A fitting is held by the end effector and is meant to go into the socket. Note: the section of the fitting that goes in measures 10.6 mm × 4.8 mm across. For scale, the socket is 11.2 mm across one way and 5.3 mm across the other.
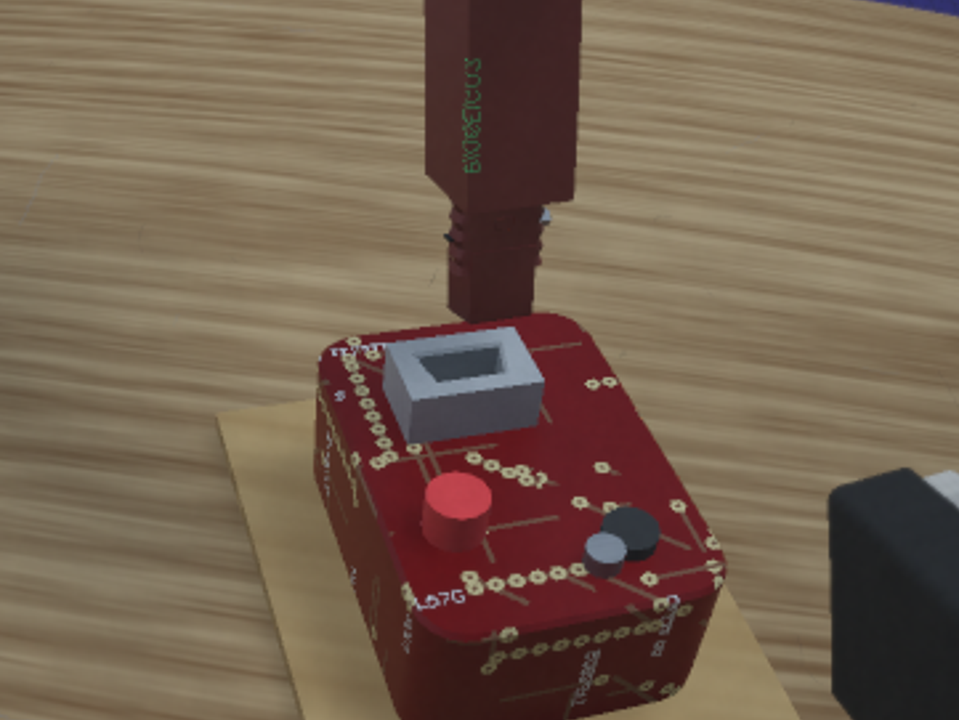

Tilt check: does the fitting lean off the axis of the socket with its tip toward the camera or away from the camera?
Toward
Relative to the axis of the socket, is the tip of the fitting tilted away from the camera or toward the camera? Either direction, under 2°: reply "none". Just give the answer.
Toward
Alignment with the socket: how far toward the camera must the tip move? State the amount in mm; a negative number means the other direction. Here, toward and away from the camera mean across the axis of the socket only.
1
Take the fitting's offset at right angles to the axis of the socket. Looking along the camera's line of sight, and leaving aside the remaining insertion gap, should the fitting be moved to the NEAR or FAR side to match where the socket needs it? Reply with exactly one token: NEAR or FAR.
NEAR
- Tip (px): (493, 312)
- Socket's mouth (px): (465, 362)
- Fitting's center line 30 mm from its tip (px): (500, 78)
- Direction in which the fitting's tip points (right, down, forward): [0.07, 0.86, 0.50]
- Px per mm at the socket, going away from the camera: 4.9
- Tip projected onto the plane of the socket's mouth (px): (487, 359)
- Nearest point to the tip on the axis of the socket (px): (470, 314)
